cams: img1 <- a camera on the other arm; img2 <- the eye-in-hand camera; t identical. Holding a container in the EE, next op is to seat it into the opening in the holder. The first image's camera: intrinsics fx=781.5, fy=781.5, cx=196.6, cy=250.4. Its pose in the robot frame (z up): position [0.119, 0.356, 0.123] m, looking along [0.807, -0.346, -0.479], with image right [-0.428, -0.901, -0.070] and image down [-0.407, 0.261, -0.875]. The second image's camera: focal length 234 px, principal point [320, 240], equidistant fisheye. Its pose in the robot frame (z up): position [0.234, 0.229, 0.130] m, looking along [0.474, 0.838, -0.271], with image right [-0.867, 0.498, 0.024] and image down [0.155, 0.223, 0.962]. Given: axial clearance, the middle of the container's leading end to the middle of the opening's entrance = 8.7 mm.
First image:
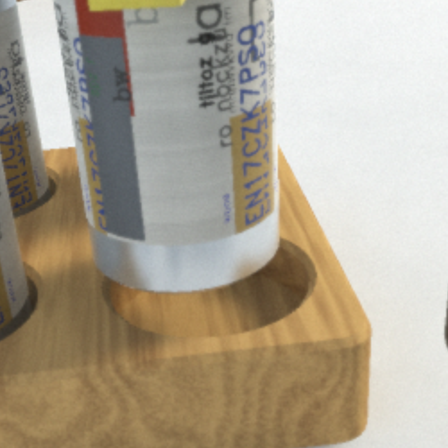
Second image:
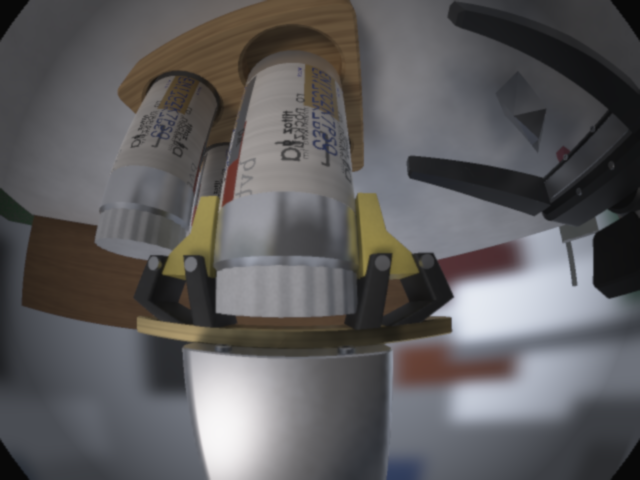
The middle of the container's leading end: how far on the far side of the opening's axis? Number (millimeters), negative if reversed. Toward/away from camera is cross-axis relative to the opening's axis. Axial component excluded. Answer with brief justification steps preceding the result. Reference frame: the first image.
The first image: leading end at [186, 249], opening at [208, 275]
The second image: leading end at [293, 87], opening at [291, 70]
Let g be the gap along the axis, d the offset away from the first image's camera, and s the offset to the right in the first image
s ≈ -5.2 mm
In the first image it looks 7.1 mm out along the axis: 0.86 g + 0.51 d + 0.01 s = 7.1
In the second image it looks 2.1 mm across the axis (right is positive): -0.96 d - 0.28 s = 2.1
Solving: g = 8.7 mm, d = -0.7 mm
=> -0.7
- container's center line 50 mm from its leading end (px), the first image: [168, 53]
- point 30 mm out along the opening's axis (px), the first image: [200, 169]
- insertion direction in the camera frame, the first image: [0.07, 0.88, 0.48]
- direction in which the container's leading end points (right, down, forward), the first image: [0.07, 0.88, 0.48]
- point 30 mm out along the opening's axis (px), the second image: [287, 106]
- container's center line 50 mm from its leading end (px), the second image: [288, 165]
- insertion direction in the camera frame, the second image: [-0.02, -0.96, 0.27]
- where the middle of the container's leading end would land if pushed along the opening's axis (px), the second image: [294, 78]
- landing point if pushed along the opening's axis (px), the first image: [188, 278]
